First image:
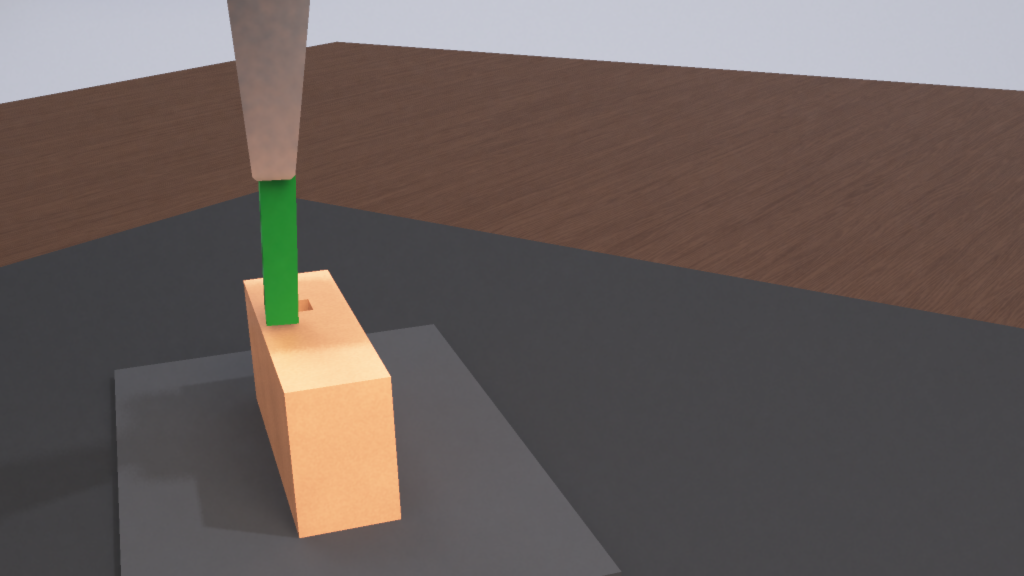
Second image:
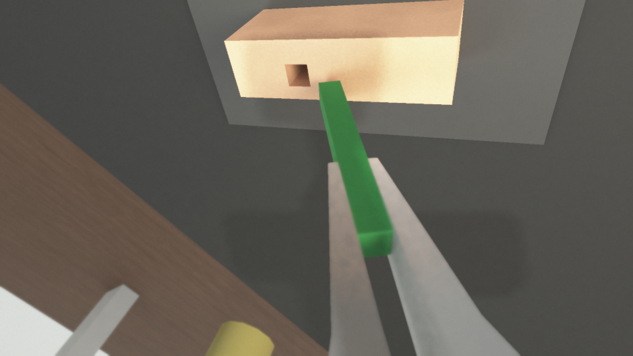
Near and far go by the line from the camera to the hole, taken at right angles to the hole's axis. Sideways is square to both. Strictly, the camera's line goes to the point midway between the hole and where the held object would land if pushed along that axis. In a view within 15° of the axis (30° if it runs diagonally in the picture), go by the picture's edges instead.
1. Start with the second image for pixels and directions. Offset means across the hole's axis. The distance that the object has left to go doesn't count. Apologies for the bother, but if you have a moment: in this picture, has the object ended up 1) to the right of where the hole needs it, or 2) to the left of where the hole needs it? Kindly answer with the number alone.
1
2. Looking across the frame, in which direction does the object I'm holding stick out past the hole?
To the right.
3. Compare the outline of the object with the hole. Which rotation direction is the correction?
Counterclockwise
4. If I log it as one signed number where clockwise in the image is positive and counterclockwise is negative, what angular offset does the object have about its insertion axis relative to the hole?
4.5°
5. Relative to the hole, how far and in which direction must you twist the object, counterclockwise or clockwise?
Twist it 4.5° counterclockwise.
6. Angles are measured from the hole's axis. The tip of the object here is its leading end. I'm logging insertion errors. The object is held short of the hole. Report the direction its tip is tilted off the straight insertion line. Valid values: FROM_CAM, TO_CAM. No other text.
FROM_CAM
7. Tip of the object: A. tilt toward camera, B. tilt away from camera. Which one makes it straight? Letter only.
A
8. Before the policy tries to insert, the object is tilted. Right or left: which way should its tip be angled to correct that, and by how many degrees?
Right, 18.7 degrees
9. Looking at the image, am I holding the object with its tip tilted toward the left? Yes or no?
Yes
